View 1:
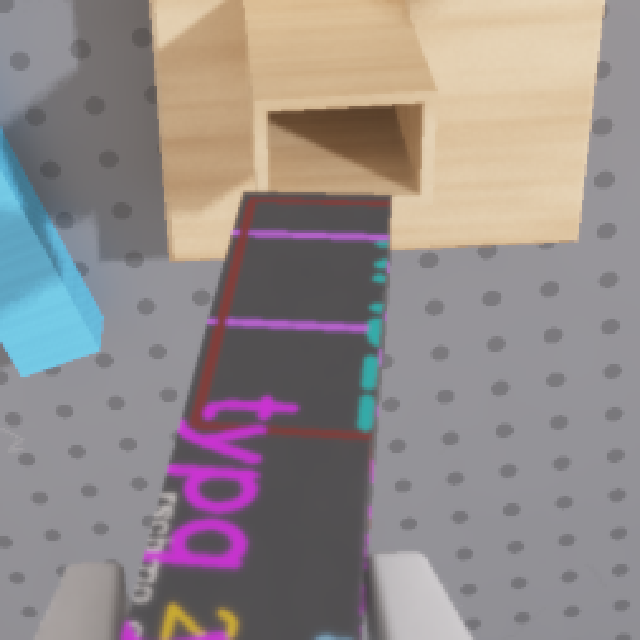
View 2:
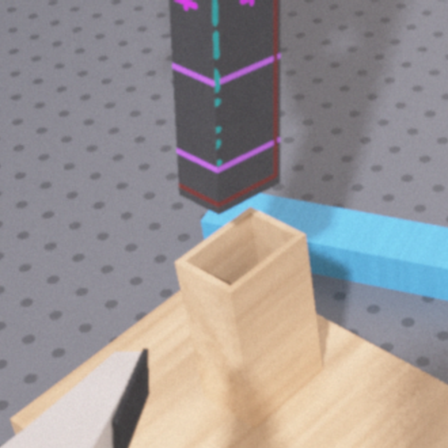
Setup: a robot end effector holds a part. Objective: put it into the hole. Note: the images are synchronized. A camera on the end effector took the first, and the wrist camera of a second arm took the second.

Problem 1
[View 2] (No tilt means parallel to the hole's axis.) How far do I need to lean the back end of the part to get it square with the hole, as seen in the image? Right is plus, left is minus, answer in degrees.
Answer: -7.1°
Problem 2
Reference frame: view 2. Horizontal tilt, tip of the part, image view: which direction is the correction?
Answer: Right
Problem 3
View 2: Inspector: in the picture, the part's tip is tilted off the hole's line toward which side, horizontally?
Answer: Left
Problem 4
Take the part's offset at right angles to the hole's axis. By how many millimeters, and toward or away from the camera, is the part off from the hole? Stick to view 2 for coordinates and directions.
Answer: 6 mm away from the camera.
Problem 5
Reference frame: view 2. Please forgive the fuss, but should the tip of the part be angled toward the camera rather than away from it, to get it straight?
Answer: No
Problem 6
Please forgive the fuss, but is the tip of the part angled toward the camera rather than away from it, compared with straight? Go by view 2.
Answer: Yes
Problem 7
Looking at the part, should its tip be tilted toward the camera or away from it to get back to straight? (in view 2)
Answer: away
